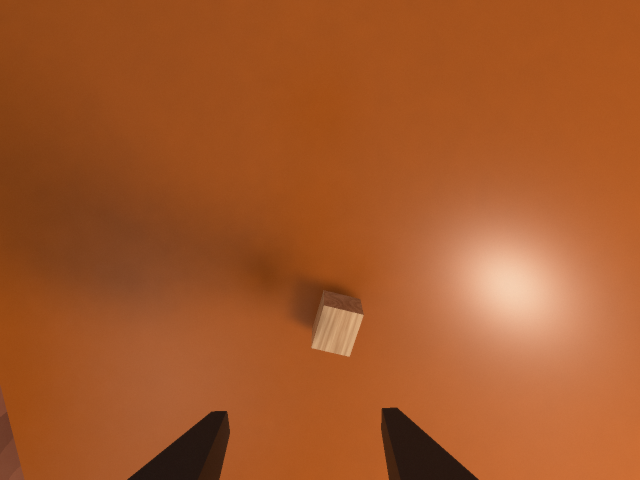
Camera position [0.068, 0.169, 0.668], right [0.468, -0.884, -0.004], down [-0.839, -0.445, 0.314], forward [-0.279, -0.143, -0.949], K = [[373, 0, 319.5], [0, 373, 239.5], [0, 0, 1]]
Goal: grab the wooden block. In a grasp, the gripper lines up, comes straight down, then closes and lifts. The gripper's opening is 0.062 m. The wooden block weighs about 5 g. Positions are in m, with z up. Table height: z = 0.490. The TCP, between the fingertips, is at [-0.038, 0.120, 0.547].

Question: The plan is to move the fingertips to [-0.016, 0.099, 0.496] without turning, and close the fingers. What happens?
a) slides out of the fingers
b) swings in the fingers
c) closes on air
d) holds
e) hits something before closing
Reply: d

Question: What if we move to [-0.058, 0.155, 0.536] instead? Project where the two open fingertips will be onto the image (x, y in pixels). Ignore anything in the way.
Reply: [142, 405] and [284, 402]

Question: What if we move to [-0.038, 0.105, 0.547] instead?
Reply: [261, 434] and [412, 432]

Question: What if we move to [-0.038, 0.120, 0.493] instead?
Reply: [251, 345] and [365, 343]

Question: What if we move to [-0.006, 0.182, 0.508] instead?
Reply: [153, 256] and [288, 252]
